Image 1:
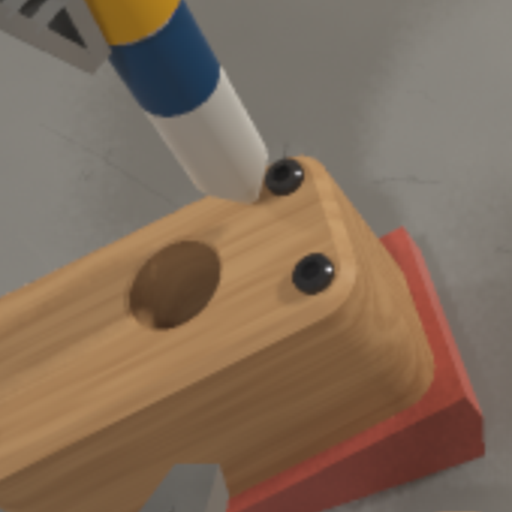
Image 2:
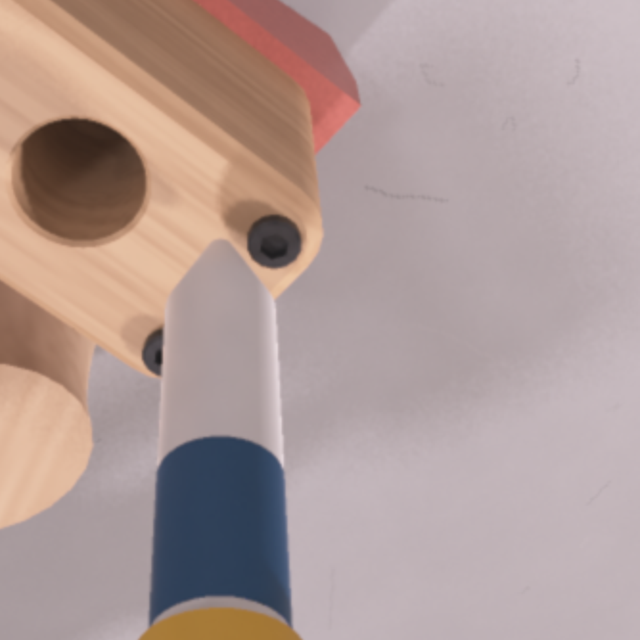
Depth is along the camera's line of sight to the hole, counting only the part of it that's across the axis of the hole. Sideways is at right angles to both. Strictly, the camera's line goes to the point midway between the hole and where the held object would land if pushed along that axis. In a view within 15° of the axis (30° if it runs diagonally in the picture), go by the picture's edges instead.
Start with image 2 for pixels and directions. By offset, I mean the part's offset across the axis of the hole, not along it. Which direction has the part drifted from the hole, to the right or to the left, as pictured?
It has drifted to the right.

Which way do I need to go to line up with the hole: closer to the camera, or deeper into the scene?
Closer to the camera.

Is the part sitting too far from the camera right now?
Yes

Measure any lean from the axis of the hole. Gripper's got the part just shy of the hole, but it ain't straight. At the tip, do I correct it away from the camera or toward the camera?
Away

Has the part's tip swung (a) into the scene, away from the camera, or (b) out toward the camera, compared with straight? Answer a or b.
b

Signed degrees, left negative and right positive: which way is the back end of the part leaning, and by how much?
+3°
